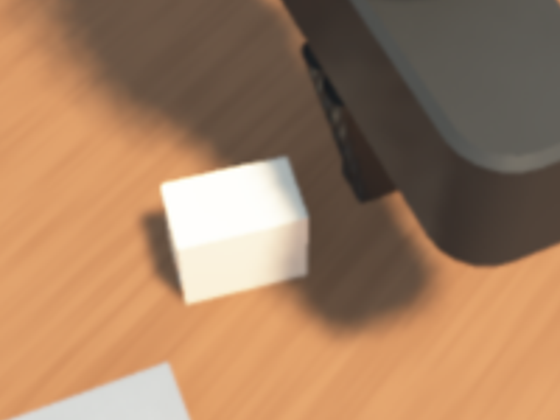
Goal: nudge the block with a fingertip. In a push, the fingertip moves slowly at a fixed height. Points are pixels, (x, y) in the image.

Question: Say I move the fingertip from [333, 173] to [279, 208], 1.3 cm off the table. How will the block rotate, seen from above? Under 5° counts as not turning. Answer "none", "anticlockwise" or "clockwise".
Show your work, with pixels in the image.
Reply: In the image, it goes mostly left.
The center of mass is at [235, 231]. Projected to the push's height, it's at [236, 236].
The push's line passes through the center of mass.
Pushing left, through the center of mass, slides it with almost no turn.
Answer: none
